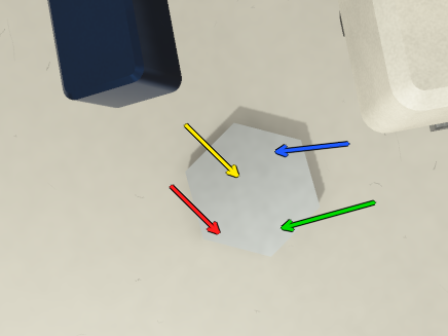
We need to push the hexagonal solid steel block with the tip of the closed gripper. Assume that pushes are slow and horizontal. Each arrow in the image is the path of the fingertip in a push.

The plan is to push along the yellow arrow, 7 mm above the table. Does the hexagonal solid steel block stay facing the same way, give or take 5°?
Yes
